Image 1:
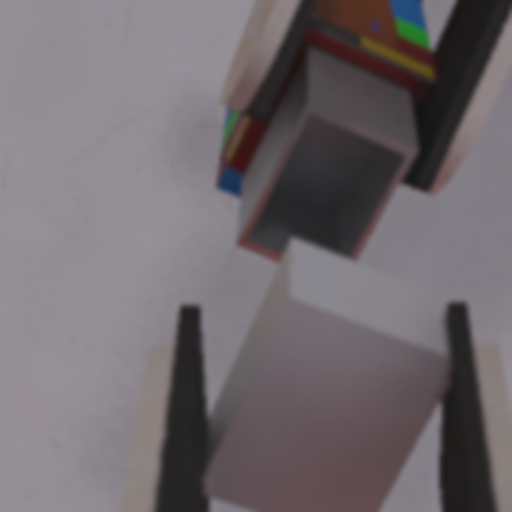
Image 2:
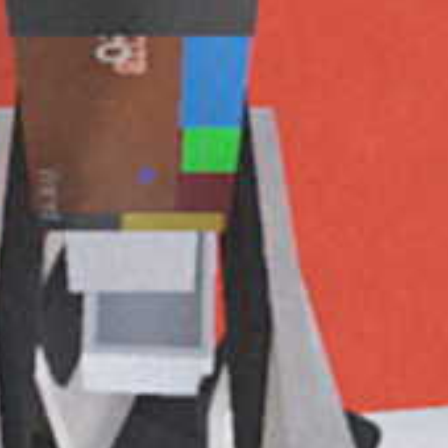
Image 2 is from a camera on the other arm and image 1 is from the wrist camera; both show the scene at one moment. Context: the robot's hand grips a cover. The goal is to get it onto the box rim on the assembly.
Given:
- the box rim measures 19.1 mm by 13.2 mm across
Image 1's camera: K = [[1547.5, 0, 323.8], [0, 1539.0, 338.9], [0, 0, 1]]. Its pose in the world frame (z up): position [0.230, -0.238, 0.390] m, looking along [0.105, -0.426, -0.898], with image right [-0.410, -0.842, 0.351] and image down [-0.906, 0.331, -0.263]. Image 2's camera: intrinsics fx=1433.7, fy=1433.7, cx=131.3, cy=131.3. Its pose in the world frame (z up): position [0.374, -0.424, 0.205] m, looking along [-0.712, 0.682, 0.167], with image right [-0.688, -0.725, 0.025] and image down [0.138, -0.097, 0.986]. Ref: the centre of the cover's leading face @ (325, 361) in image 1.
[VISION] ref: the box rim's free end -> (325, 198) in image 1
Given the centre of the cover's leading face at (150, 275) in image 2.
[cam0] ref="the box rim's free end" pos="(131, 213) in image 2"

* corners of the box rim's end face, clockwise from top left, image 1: (308, 100), (418, 149), (341, 290), (235, 245)
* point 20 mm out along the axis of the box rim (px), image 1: (326, 279)
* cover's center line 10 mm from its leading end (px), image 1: (326, 415)
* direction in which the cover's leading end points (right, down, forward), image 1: [0.00, -0.49, 0.87]
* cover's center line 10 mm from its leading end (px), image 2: (149, 307)
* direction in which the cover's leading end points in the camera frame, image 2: [0.00, -0.52, -0.85]
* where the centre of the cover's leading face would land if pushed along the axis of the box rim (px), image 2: (152, 173)
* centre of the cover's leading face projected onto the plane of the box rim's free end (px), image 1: (324, 244)

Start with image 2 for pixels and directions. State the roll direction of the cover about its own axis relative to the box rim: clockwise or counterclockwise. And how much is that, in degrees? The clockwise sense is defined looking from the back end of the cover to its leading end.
counterclockwise, 2.4°

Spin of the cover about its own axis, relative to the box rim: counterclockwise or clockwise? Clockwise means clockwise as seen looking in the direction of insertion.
counterclockwise

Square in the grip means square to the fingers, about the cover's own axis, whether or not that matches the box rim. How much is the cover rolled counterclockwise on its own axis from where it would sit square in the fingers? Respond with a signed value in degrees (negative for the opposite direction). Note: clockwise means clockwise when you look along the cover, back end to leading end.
-23.6

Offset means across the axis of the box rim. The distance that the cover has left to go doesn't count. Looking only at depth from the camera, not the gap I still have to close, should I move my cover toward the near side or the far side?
Toward the near side.

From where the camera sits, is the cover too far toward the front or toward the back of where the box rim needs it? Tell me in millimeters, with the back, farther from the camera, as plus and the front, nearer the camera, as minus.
+5.2 mm

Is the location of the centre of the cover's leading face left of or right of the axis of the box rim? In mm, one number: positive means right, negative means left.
2.3
